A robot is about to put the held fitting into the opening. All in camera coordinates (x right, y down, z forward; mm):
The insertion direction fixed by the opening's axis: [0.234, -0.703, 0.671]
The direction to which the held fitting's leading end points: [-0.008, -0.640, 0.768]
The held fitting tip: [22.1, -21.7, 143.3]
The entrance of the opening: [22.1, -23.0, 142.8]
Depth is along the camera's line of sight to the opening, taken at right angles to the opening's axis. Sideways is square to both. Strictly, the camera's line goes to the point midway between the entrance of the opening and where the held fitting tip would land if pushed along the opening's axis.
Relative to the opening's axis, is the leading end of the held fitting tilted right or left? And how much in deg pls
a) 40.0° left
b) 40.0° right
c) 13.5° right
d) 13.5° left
d
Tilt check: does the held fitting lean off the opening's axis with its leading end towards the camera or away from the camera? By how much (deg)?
7.6° away
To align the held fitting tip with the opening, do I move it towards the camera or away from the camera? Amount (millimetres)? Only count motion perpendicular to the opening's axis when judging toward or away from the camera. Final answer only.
1.2 mm towards
